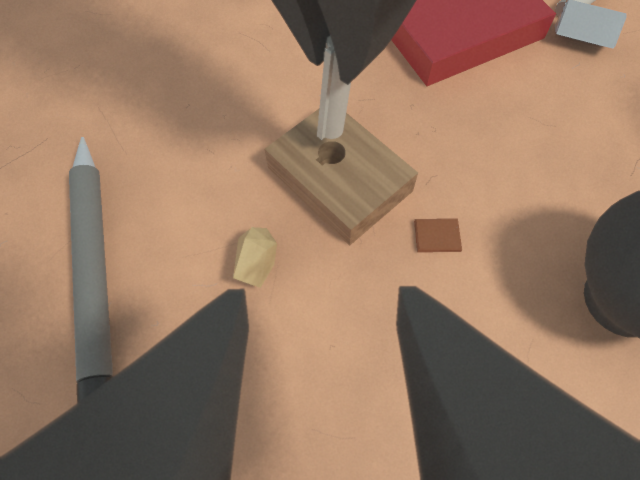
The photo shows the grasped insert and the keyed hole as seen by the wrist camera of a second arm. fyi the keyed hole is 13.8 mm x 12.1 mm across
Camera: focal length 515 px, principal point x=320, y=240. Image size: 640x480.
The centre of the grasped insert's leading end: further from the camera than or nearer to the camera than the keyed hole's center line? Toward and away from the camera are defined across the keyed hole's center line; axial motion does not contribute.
further

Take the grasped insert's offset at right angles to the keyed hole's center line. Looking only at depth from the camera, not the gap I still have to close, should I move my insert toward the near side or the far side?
Toward the near side.

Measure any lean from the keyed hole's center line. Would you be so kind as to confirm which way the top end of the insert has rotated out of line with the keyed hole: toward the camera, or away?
Away

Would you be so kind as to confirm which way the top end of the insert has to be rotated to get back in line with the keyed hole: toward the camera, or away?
Toward

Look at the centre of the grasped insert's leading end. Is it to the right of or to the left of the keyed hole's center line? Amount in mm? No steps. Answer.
left, 0.6 mm

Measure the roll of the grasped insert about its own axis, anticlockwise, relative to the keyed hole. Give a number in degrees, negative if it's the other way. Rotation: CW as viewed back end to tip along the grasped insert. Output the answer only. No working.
4

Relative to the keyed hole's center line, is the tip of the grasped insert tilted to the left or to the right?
left

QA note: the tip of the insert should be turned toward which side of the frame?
Right

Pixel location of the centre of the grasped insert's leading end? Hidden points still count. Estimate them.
x=330, y=129

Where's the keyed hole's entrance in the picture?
x=331, y=152

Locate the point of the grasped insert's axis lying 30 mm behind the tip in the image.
x=337, y=76

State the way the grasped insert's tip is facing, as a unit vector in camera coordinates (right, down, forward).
[-0.07, 0.46, 0.88]

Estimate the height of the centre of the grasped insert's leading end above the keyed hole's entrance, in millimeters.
12.0 mm

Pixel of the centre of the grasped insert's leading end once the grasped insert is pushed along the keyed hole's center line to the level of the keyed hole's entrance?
x=330, y=146

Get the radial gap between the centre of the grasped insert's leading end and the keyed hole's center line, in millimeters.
3.2 mm
